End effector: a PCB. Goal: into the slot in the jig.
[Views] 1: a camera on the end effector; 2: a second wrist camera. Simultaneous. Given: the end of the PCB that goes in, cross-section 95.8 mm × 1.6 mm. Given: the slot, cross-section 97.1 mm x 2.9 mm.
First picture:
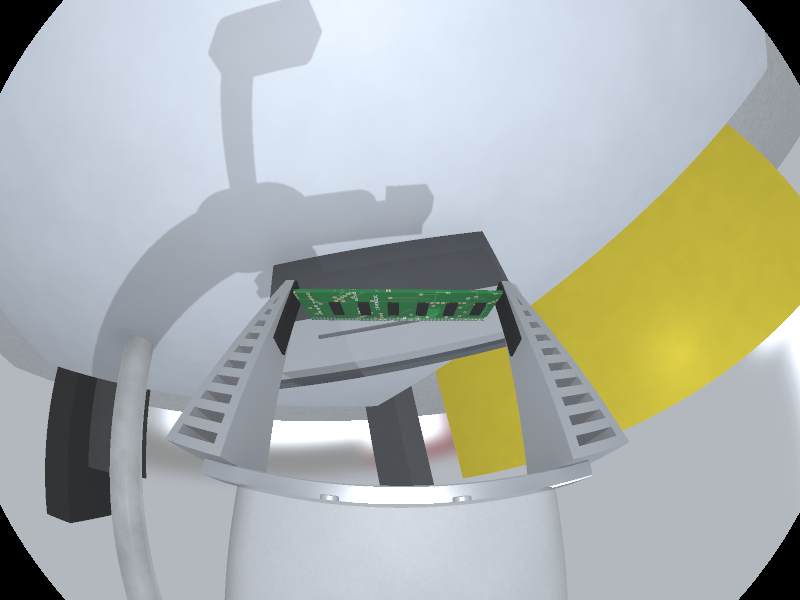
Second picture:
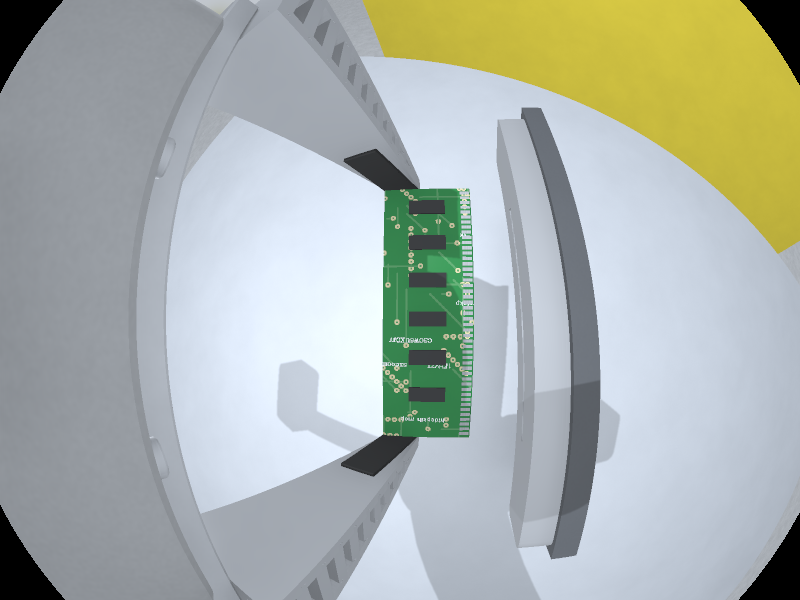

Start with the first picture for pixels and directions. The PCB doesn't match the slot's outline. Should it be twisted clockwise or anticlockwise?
anticlockwise

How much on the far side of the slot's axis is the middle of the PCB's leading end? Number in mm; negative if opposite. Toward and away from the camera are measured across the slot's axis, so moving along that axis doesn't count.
-8

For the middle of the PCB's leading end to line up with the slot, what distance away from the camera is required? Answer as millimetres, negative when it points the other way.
8

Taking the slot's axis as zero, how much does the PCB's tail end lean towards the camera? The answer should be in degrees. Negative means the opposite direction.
7.3

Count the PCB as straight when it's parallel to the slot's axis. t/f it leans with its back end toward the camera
true

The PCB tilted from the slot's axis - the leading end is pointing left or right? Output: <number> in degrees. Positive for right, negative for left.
-1.1

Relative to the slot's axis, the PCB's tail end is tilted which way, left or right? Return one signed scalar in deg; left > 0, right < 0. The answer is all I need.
-1.1
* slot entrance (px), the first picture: [395, 323]
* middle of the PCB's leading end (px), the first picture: [397, 319]
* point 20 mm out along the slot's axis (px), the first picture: [394, 306]
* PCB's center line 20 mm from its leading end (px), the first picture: [397, 303]
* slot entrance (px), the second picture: [521, 316]
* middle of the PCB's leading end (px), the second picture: [473, 312]
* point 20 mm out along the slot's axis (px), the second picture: [471, 318]
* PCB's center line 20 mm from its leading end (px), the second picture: [418, 312]
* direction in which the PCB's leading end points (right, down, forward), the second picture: [0.99, 0.00, -0.12]
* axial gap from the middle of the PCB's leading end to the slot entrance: 19 mm
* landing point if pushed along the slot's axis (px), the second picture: [525, 311]
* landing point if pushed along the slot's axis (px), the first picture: [398, 335]
